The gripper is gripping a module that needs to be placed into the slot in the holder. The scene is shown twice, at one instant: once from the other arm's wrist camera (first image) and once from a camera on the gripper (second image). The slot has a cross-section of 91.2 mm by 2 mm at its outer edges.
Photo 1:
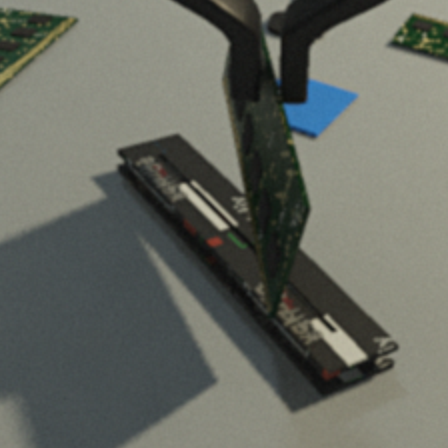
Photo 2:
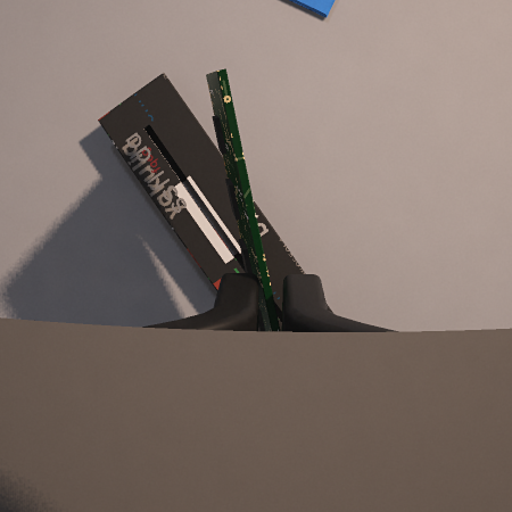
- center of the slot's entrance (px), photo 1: [237, 232]
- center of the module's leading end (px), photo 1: [245, 185]
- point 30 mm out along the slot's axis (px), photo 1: [245, 139]
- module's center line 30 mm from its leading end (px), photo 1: [266, 100]
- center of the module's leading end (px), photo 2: [248, 258]
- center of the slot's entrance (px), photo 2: [244, 265]
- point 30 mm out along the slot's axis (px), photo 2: [244, 283]
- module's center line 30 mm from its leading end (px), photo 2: [266, 303]
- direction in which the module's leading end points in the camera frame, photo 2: [-0.16, -0.20, 0.97]
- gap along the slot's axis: 13.5 mm
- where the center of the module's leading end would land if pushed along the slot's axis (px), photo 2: [247, 252]
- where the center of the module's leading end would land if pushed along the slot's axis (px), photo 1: [242, 225]

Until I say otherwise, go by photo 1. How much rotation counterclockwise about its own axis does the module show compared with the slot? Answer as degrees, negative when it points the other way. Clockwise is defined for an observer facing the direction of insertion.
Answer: -22.9

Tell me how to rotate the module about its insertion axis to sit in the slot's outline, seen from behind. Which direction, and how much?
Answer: Counterclockwise, 22.9 degrees

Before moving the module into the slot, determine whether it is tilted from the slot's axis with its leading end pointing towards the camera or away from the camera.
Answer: away

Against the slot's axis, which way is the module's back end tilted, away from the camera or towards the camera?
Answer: towards

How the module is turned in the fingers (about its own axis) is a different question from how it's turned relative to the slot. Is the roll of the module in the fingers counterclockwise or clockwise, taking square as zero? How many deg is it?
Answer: counterclockwise, 12.1°

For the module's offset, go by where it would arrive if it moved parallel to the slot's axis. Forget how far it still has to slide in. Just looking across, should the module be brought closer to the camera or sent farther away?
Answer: closer

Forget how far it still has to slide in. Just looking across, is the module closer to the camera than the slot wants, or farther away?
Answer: farther away

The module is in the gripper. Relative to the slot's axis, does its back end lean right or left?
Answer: right

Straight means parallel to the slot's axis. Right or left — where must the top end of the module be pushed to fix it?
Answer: It must be pushed to the left.

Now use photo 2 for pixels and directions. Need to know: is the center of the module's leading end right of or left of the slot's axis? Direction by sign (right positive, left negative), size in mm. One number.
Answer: 1.0

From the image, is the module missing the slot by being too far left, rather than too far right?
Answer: No
